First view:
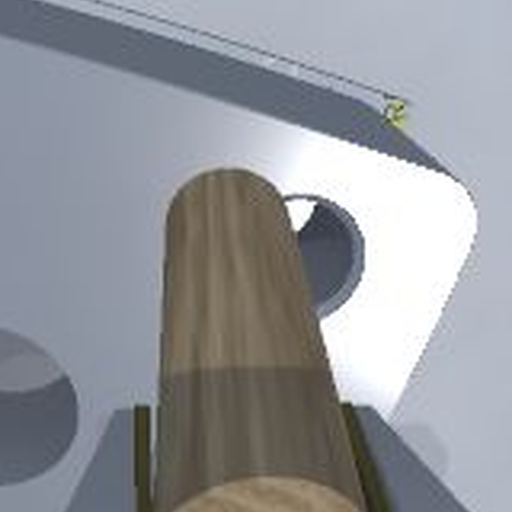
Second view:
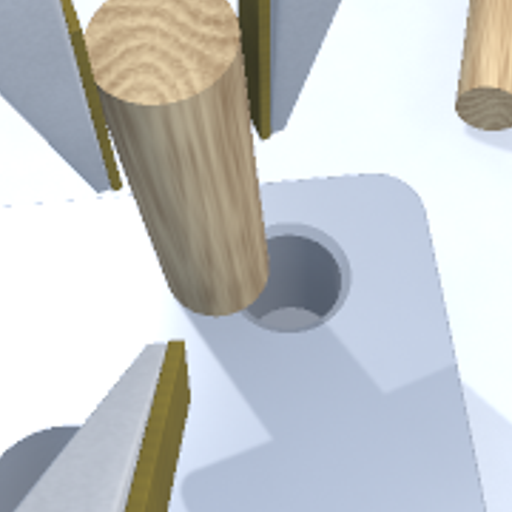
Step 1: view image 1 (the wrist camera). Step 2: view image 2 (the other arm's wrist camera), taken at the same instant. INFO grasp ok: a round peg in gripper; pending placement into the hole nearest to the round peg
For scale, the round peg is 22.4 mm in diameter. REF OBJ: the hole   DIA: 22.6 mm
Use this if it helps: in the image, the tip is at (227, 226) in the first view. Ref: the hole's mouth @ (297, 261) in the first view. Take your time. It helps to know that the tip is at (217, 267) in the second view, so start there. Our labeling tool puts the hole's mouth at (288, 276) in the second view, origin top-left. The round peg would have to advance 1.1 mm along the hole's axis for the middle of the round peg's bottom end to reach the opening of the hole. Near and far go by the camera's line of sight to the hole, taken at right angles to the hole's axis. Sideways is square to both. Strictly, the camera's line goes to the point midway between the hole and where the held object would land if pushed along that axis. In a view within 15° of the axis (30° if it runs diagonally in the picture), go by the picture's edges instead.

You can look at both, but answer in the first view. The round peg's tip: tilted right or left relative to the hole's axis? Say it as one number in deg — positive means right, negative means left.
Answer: +4
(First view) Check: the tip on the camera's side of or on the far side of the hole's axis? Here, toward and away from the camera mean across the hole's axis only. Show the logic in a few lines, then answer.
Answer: The first view: tip at (227, 226), hole at (297, 261)
The second view: tip at (217, 267), hole at (288, 276)
Let g be the gap along the axis, d the offset away from the first view's camera, and s the offset to the right in the first view
s ≈ -9.6 mm
In the first view it looks -11.0 mm out along the axis: 0.42 g + 0.9 d + 0.06 s = -11.0
In the second view it looks 2.3 mm out along the axis: 0.46 g - 0.64 d + 0.61 s = 2.3
Solving: g = 1.0 mm, d = -12.0 mm
Answer: camera's side
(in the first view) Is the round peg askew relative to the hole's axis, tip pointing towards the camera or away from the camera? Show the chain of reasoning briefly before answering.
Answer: Tip at (227, 226)
50 mm back along its center line: (245, 387)
If it were straight, that would be at (268, 364)
The difference has a component of 15.1 px away from the camera
At about 6.7 px/mm, that's 15.1 / 6.7 = 2.3 mm
Its rear end leans asin(2.3 / 50) = 3° that way, so its tip points towards the camera
Answer: towards
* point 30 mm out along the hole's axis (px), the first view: (331, 337)
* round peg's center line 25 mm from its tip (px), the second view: (203, 215)
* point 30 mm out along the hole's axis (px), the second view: (286, 201)
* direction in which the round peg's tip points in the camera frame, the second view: [-0.01, 0.49, 0.87]
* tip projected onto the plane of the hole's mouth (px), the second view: (217, 269)
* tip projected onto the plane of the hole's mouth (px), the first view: (227, 224)
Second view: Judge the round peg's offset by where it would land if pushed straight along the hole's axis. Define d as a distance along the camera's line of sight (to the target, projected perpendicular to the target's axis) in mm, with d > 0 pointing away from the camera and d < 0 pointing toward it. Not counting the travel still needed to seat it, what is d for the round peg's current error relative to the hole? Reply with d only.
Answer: 3.2
